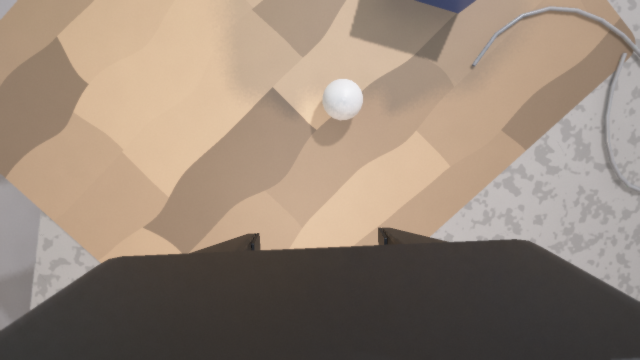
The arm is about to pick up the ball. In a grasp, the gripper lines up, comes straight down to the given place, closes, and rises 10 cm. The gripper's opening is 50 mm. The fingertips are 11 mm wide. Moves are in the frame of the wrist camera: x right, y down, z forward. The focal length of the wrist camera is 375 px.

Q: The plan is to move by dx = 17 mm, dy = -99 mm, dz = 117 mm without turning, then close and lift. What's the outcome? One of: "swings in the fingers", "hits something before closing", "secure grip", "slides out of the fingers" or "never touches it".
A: slides out of the fingers

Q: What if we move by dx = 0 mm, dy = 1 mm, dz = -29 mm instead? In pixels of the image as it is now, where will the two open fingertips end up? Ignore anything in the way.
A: [247, 263] and [391, 257]

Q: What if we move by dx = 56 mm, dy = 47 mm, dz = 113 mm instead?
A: [362, 282] and [431, 279]

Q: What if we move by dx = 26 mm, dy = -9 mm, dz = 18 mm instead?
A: [321, 219] and [426, 215]

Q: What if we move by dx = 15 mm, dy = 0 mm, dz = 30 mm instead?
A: [300, 234] and [398, 230]
